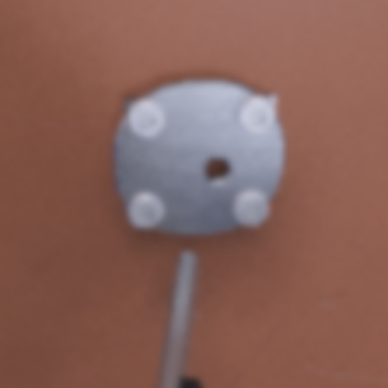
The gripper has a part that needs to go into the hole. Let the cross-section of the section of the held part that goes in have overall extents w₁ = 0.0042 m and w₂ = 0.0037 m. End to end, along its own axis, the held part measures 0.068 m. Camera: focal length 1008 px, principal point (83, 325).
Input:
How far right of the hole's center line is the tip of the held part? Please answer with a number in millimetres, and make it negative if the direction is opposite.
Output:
-8.6
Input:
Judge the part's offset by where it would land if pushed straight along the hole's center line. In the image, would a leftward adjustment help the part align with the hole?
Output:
No
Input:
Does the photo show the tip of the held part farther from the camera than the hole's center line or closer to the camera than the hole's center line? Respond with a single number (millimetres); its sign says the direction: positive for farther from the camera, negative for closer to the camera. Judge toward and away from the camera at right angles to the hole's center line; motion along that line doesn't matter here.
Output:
13.8
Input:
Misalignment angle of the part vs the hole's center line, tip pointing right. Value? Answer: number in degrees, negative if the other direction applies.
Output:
9
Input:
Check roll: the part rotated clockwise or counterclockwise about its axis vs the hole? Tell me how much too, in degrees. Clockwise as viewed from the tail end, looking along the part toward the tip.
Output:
Can't tell exactly from this view: probably between 31° clockwise and 5° counterclockwise. A closer look or another angle would help.
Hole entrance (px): (217, 170)
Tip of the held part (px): (188, 260)
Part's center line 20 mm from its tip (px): (180, 319)
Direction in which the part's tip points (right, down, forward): [0.15, -0.53, 0.84]
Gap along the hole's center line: 4.0 mm
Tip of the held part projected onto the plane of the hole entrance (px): (186, 250)
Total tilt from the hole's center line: 9°
